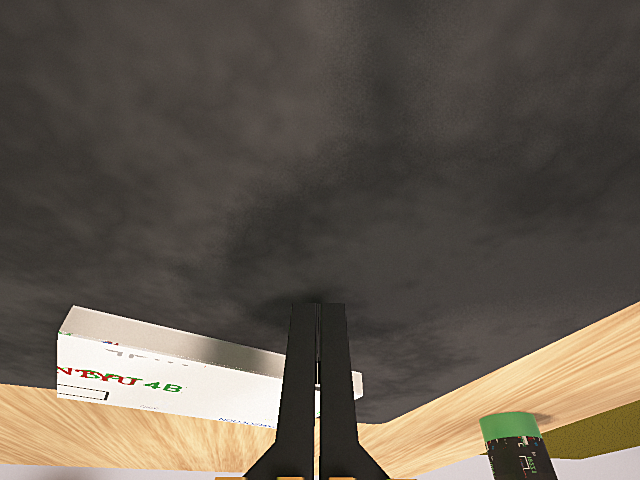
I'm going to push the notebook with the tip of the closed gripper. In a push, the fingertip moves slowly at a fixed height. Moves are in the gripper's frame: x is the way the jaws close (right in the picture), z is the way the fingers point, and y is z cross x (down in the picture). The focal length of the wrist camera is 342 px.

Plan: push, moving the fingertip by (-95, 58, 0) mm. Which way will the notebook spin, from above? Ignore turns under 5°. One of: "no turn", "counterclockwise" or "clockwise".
counterclockwise
